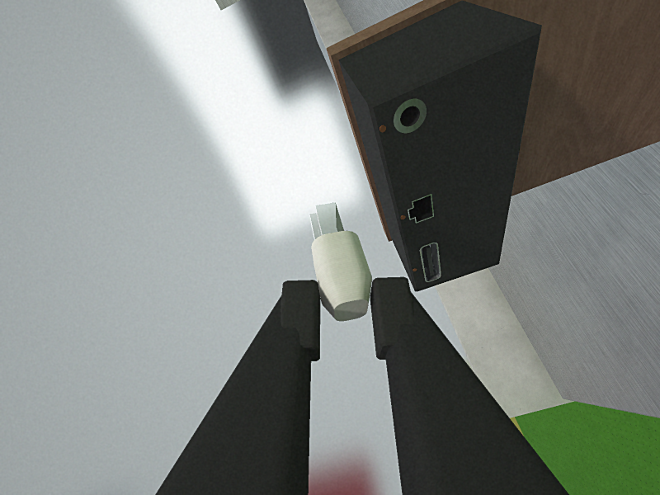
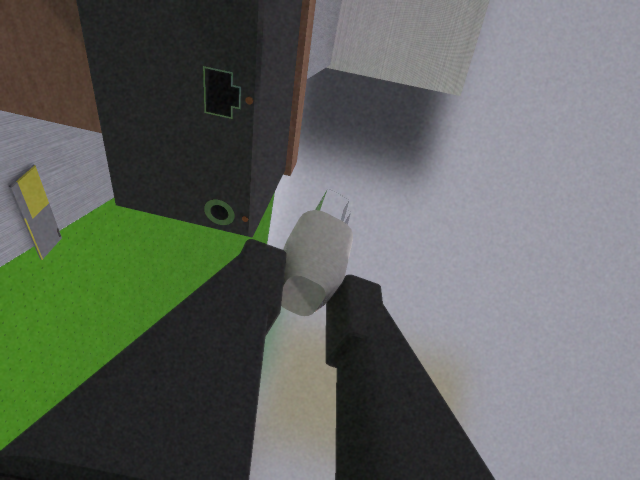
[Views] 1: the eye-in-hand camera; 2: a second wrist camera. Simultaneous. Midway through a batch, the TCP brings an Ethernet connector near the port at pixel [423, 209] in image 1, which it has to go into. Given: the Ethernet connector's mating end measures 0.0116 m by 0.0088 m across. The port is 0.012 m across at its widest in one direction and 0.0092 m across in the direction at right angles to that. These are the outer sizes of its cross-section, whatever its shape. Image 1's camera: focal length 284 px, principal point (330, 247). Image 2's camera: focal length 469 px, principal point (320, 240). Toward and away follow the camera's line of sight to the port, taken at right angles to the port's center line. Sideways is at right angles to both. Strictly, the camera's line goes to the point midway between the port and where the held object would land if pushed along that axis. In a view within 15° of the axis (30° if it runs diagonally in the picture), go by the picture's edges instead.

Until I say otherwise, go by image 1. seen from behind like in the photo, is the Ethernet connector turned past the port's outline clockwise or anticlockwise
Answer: clockwise

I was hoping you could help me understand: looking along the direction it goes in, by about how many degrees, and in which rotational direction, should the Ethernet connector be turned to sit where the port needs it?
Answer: 17° counterclockwise

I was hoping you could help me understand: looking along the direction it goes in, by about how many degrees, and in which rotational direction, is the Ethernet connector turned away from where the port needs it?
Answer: 17° clockwise

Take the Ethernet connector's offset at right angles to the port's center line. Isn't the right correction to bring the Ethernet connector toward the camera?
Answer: No

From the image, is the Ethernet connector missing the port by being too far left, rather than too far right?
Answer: Yes

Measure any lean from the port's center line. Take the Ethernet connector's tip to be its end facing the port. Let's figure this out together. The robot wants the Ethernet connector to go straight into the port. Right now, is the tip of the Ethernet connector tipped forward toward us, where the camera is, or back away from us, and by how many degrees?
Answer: Forward toward us, 4 degrees.
